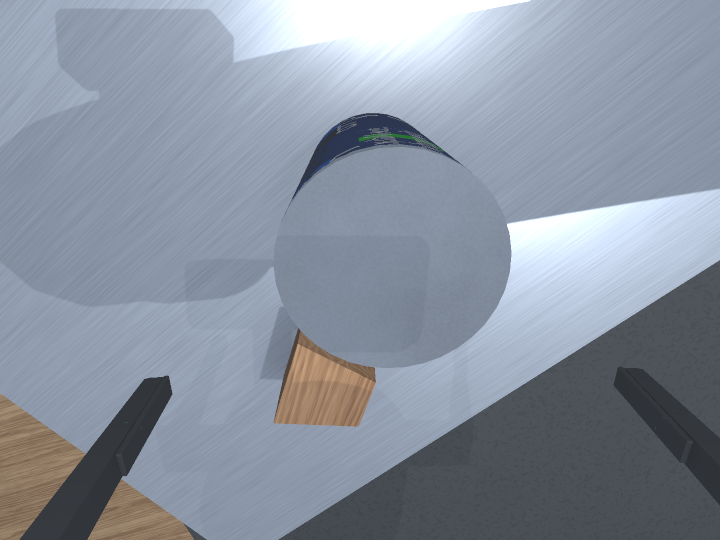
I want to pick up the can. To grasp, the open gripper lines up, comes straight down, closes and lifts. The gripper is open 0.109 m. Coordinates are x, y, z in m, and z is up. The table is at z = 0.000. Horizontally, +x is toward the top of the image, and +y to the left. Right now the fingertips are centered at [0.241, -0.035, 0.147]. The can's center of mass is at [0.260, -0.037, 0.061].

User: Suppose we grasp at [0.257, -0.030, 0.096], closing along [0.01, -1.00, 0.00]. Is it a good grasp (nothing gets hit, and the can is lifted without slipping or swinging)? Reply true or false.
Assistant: true
